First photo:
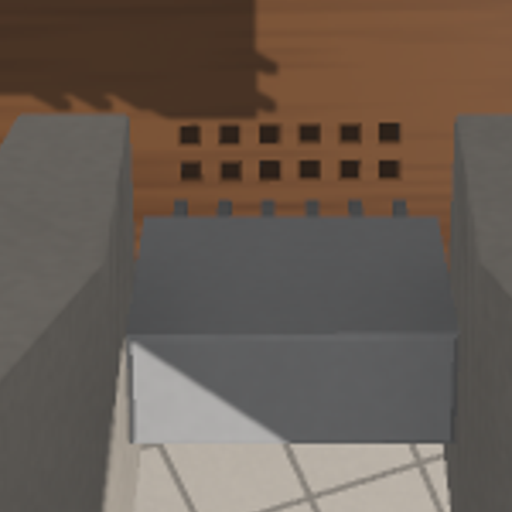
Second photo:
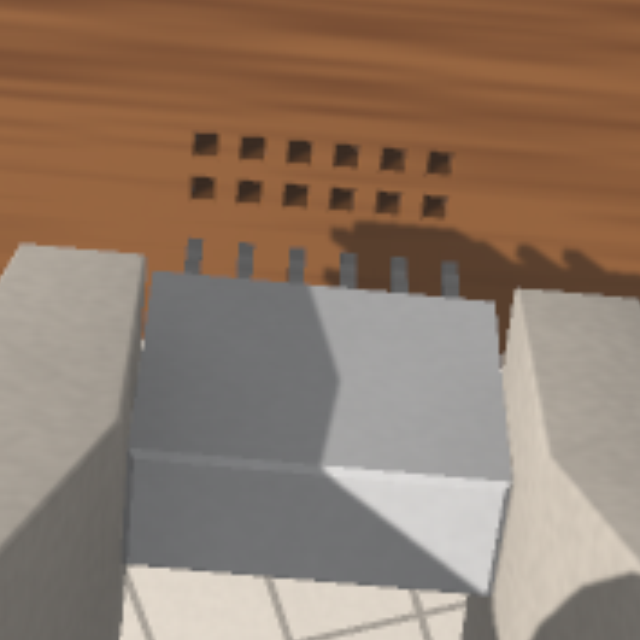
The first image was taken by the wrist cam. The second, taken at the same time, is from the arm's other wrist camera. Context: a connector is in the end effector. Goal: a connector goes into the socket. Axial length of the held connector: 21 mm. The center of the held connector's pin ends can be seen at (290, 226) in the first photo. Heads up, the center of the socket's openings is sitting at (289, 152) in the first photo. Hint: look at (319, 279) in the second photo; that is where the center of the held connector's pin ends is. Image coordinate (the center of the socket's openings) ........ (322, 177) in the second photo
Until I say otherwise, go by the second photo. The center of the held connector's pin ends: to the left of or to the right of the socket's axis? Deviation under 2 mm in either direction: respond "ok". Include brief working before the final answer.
Leading end at (319, 279), socket at (322, 177)
Gap along the axis ≈ 11.6 mm
Pushed straight in, it lands at (319, 189)
Its miss has a component of 3.0 px left
Scale that way ≈ 18.39 px/mm
Offset = 3.0 / 18.39 = 0.2 mm
=> ok

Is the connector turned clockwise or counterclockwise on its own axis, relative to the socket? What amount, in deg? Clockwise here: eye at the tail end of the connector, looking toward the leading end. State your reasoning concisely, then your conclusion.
Across its leading end, its midline runs from (186, 266) to (453, 291)
Matched to the socket, that would run from (185, 267) to (453, 290)
So it's rolled about 1° clockwise
=> clockwise, 1°

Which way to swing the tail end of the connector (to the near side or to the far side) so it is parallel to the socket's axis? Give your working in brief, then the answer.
Leading end at (319, 279)
20 mm back along its center line: (313, 508)
If it were straight, that would be at (321, 473)
The difference has a component of 35.1 px to the far side
At about 20.23 px/mm, that's 35.1 / 20.23 = 1.7 mm
Its tail end leans asin(1.7 / 20) = 5° that way, so its leading end points to the near side
=> near side
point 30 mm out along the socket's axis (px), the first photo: (288, 404)
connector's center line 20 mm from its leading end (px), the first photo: (292, 378)
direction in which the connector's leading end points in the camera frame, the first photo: [-0.01, -0.43, 0.90]
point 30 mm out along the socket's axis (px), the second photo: (324, 440)
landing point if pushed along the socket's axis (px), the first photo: (290, 141)
